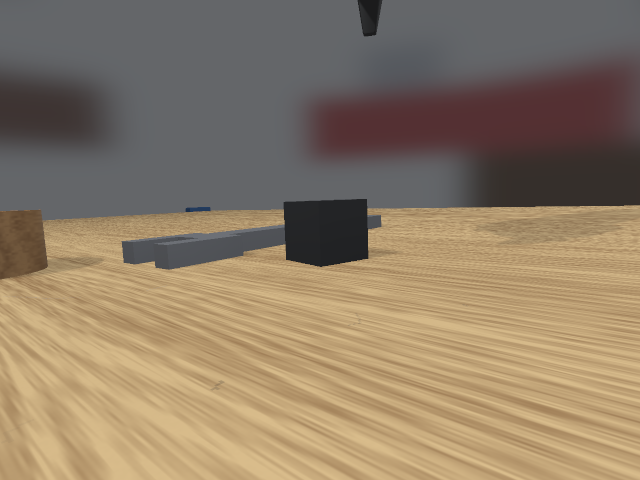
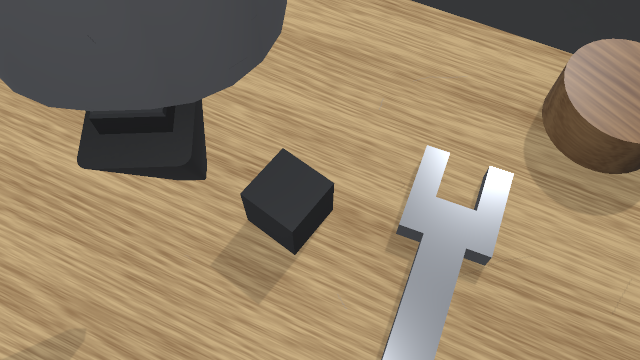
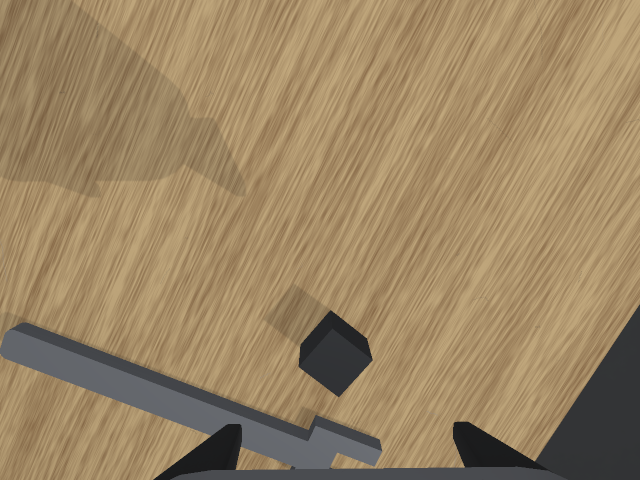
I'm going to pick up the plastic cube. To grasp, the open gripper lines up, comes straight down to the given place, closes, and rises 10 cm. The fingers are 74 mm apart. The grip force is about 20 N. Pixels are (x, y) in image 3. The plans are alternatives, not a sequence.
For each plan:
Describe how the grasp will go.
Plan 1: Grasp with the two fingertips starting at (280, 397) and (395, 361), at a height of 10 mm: It slips out as the fingers close.
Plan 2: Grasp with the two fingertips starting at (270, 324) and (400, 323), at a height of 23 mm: It slips out as the fingers close.
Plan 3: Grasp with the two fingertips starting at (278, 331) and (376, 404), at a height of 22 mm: It's held firmly, and lifts cleanly.
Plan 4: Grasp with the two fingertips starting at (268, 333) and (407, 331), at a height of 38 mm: The fingers miss it, and close on air.
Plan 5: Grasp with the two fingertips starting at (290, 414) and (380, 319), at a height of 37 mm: The fingers miss it, and close on air.
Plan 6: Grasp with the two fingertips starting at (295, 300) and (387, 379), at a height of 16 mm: It's held firmly, and lifts cleanly.
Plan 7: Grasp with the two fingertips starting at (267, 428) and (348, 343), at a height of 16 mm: A finger hits the plastic cube on the way in.
